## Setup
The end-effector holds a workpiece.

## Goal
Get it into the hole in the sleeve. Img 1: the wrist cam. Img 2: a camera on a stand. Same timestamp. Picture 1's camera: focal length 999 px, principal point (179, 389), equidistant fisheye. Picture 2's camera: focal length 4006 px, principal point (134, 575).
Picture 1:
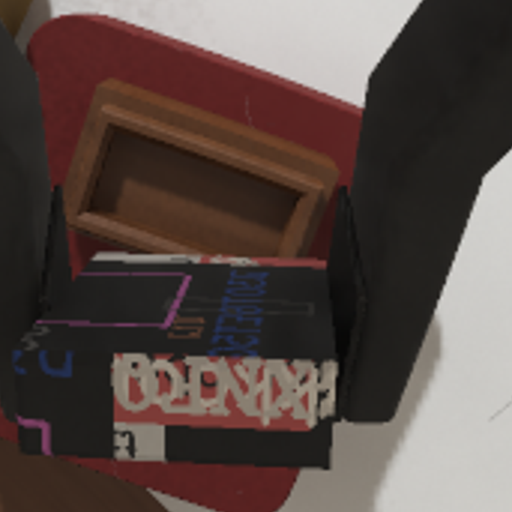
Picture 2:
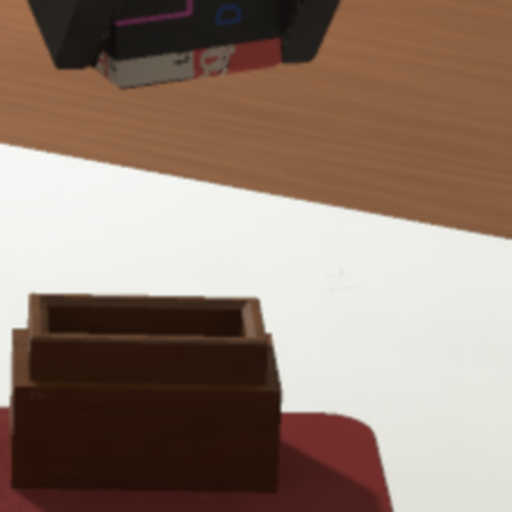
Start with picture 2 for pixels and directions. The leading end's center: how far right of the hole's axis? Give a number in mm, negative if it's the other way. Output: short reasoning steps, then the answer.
Leading end at (188, 71), hole at (146, 316)
Gap along the axis ≈ 33.7 mm
Pushed straight in, it lands at (177, 319)
Its miss has a component of 30.3 px right
Scale that way ≈ 7.69 px/mm
Offset = 30.3 / 7.69 = 3.9 mm
Answer: +3.9
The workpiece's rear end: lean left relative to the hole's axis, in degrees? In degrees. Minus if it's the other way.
+4
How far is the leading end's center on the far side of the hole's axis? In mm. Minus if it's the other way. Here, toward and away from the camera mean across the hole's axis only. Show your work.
Leading end at (188, 71), hole at (146, 316)
Gap along the axis ≈ 33.7 mm
Pushed straight in, it lands at (177, 319)
Its miss has a component of 1.9 px toward the camera
Scale that way ≈ 2.8 px/mm
Offset = 1.9 / 2.8 = 0.7 mm
Answer: -0.7
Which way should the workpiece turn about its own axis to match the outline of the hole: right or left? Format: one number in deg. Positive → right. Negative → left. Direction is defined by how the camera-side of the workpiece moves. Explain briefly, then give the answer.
Across its leading end, its midline runs from (111, 82) to (263, 60)
Matched to the hole, that would run from (106, 74) to (269, 68)
So it's rolled about 19° right
Answer: -19
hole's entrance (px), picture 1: (192, 205)
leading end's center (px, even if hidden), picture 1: (210, 293)
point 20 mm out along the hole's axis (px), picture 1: (183, 240)
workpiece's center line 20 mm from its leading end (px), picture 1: (189, 358)
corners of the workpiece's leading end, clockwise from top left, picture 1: (106, 258), (317, 265), (314, 329), (107, 321)
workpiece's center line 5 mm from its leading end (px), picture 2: (187, 33)
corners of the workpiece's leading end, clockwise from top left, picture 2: (102, 75), (253, 53), (273, 67), (121, 89)
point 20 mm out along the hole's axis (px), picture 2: (152, 170)
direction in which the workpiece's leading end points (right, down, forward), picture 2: [0.02, 0.91, 0.42]
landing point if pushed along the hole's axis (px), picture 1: (217, 222)
